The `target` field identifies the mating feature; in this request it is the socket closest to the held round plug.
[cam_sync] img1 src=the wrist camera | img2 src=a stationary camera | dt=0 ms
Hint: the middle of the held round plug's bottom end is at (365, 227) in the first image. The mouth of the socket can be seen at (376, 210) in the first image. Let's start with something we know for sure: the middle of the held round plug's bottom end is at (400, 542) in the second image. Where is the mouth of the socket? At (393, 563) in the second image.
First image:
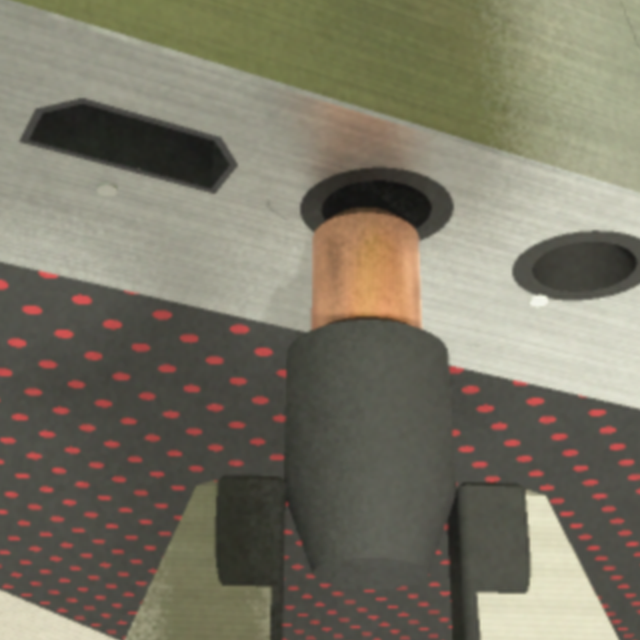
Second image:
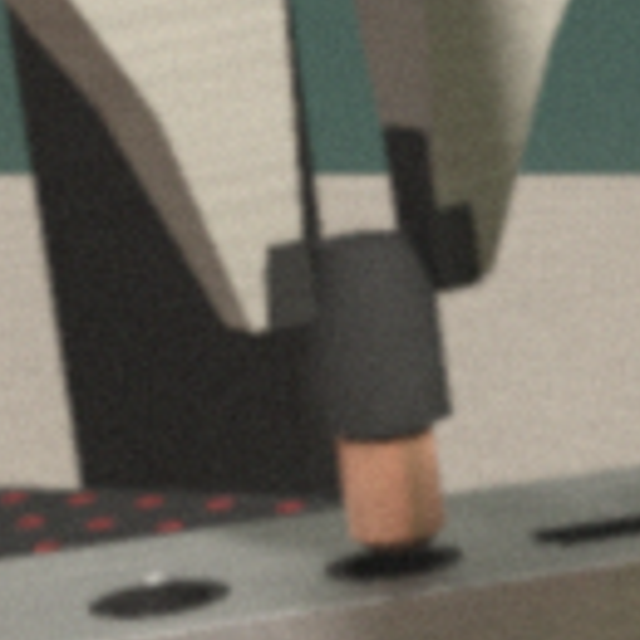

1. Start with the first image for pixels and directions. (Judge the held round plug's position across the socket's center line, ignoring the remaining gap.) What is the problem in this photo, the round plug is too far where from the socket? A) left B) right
A
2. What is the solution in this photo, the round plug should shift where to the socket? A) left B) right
B
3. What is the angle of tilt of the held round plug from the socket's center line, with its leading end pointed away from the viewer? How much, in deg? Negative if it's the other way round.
0
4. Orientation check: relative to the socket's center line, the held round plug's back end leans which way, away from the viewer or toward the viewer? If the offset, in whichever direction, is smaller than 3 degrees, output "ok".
ok
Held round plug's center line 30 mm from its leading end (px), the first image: (369, 526)
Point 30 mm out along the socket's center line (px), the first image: (382, 503)
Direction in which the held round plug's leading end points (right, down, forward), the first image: [0.02, -0.85, 0.52]
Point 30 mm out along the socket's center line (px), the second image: (356, 296)
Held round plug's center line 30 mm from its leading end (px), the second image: (363, 276)
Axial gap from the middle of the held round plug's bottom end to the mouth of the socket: 2.0 mm
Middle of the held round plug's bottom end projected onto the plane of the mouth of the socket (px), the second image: (402, 560)
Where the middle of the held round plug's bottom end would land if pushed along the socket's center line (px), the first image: (364, 209)
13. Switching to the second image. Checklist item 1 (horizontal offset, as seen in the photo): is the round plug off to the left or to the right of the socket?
Right
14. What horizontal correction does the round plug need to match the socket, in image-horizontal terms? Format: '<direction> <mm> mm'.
left 1.0 mm
